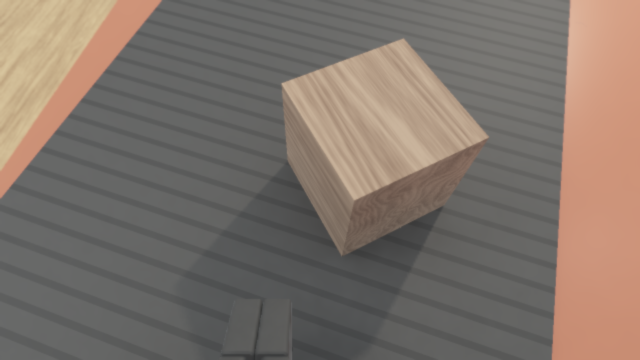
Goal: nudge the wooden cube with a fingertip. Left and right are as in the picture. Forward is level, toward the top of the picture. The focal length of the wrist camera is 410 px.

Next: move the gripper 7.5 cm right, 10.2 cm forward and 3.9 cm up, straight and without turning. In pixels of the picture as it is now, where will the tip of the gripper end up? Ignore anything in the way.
(466, 32)

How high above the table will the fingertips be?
6.1 cm

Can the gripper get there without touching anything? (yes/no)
no

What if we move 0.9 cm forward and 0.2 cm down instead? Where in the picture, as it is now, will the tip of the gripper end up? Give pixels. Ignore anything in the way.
(266, 302)

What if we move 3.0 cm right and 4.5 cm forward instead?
(346, 209)

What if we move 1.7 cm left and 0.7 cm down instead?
(217, 329)
